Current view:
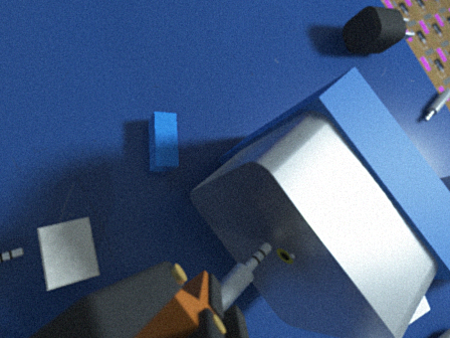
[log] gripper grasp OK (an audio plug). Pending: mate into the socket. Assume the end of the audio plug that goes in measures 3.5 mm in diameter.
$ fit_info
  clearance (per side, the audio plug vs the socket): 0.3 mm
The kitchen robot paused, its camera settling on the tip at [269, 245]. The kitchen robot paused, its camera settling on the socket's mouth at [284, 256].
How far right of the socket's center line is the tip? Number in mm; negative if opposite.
-6.8

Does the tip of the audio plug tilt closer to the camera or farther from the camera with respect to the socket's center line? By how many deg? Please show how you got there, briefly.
If it were straight, the audio plug would be seen about 63° from end-on
It's seen about 64° from end-on
Its tail end leans 64 - 63 = 1° farther from the camera, so its tip points closer to the camera
Answer: Closer, 1°
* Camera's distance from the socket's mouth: 14.6 cm
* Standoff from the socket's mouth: 1.8 mm
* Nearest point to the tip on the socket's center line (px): [281, 259]
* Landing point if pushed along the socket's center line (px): [271, 242]
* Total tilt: 0°
